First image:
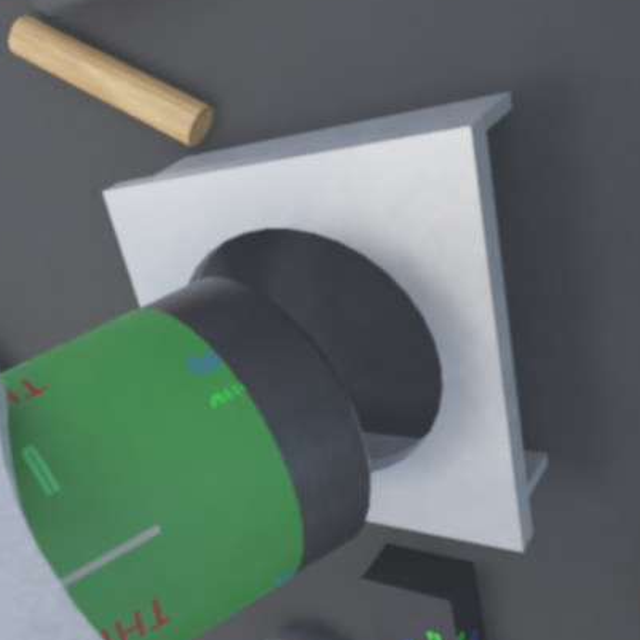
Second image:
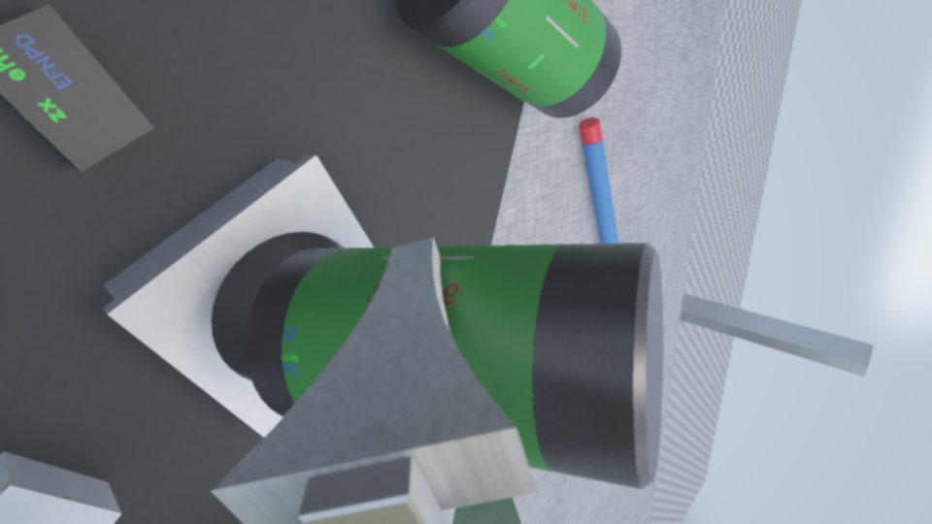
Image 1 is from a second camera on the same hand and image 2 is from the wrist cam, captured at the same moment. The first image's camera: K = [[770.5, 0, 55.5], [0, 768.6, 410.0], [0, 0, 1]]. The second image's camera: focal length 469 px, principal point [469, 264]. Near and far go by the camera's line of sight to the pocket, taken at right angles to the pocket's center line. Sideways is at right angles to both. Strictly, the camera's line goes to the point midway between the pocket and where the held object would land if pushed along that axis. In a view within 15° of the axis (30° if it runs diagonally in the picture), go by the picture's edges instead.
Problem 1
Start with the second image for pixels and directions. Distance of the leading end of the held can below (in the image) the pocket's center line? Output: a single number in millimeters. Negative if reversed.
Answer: 4

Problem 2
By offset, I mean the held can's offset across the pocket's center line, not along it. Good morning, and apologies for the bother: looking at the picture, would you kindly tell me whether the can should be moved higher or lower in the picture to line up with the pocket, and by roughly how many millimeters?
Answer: Higher, by 4 mm

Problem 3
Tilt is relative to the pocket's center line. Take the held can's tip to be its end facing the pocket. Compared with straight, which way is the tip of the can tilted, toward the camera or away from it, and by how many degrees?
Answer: Toward the camera, 6°

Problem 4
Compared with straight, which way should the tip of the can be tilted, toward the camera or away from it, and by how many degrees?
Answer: Away from the camera, 6°

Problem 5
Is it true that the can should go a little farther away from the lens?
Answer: Yes

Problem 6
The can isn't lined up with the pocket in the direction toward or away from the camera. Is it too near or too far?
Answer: Too near

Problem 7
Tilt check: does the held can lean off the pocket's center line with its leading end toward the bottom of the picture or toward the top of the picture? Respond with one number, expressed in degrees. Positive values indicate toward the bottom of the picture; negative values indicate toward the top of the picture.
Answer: 20

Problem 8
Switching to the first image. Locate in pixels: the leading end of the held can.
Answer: [266, 410]

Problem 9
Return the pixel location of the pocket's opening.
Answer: [297, 359]

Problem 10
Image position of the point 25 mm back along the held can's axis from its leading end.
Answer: [163, 466]

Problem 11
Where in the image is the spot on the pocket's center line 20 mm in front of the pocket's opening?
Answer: [248, 406]

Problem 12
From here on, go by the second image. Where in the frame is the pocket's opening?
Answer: [296, 309]

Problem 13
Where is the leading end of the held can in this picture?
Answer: [314, 332]

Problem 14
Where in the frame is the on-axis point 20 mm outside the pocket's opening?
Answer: [323, 325]

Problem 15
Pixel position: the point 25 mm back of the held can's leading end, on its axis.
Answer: [371, 337]

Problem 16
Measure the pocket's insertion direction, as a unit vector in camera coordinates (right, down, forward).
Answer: [-0.73, -0.24, 0.64]

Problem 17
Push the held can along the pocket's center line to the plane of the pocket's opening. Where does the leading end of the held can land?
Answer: [287, 315]

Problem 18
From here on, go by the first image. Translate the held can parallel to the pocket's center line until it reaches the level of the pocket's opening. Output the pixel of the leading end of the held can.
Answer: [313, 363]
